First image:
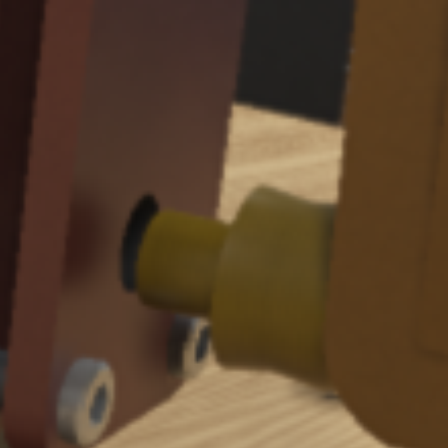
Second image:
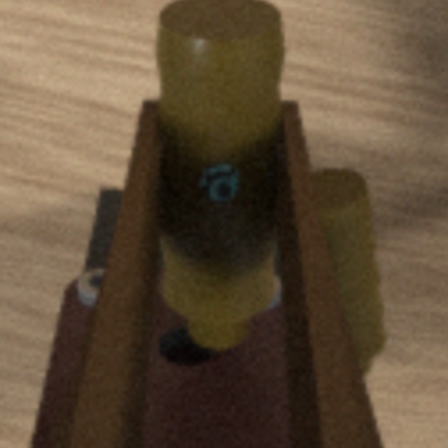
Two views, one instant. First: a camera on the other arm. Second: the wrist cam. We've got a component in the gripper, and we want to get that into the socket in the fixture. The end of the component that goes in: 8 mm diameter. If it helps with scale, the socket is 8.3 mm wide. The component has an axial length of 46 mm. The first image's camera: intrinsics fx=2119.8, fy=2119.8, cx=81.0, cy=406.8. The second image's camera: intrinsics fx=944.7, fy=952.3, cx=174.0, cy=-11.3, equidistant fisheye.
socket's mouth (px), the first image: (139, 243)
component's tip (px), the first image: (154, 257)
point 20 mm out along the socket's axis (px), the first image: (373, 293)
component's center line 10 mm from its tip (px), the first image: (272, 283)
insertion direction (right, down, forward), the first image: [-0.91, -0.22, 0.36]
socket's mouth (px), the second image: (187, 345)
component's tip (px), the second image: (218, 330)
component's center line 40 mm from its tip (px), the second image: (220, 63)
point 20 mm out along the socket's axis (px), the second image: (186, 228)
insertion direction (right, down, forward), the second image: [0.02, 0.93, 0.36]
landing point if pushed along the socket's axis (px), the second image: (217, 346)
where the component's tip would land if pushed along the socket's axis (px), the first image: (120, 250)

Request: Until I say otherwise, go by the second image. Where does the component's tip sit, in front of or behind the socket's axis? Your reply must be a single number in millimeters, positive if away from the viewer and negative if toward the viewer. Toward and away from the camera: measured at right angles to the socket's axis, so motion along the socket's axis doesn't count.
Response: -0.2

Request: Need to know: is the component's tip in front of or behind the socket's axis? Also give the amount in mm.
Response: in front, 0.2 mm
